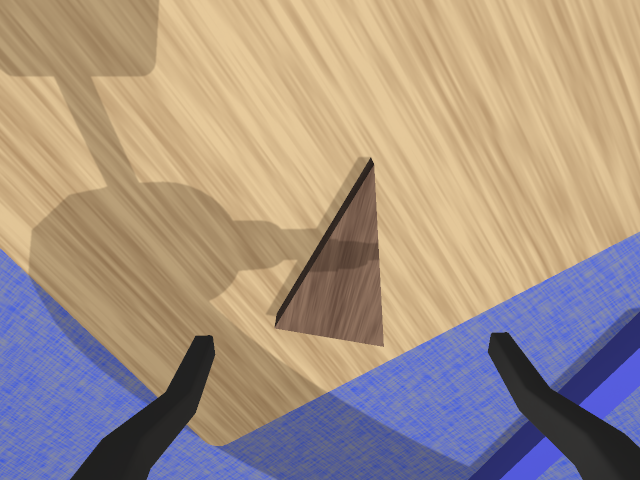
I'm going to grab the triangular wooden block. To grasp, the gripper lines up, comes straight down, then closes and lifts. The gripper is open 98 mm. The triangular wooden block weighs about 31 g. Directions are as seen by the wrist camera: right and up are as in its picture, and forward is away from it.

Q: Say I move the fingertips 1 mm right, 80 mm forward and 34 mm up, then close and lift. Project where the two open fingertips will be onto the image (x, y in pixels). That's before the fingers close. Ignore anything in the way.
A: (250, 247) and (434, 245)

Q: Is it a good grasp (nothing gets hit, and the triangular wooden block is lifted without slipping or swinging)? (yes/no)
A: yes
